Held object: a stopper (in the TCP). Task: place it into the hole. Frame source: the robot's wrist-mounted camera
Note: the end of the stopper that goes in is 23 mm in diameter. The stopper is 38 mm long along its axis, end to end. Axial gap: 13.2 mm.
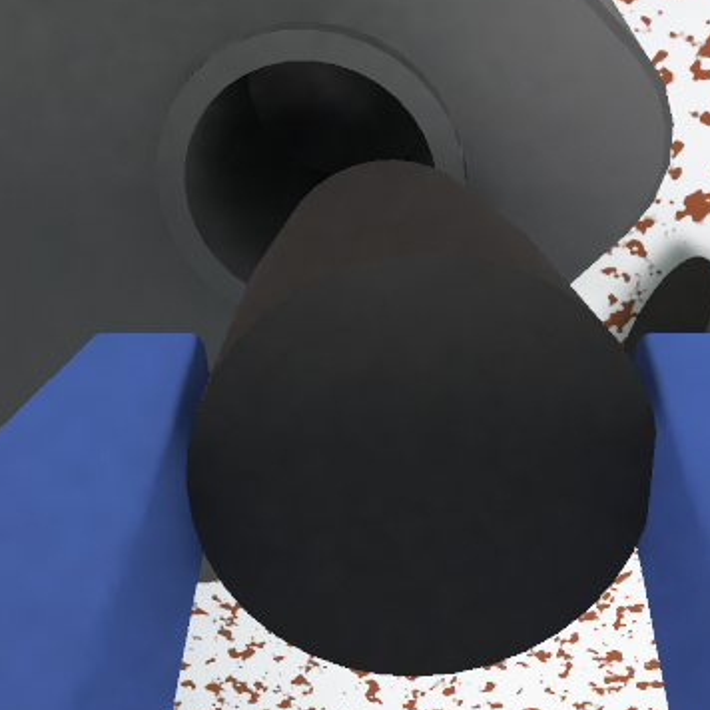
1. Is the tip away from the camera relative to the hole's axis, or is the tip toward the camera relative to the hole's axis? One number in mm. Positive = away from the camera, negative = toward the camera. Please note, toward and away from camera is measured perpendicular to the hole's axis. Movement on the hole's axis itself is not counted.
1

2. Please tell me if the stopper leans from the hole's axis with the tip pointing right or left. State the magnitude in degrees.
left, 3°

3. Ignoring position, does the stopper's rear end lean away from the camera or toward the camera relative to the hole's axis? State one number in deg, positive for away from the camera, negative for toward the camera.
-9

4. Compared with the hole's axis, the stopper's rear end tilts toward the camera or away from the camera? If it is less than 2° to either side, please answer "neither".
toward

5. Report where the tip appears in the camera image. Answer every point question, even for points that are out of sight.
[390, 278]

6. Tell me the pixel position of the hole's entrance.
[311, 191]

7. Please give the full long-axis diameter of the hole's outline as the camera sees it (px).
258 px

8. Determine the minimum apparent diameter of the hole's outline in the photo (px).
239 px

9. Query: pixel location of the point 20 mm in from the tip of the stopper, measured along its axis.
[405, 362]

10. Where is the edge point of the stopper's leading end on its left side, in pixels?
[275, 255]

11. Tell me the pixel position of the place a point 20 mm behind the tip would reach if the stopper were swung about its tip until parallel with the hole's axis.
[377, 402]

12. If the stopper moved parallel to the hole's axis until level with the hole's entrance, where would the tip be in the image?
[397, 219]

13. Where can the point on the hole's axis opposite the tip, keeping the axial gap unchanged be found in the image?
[294, 247]
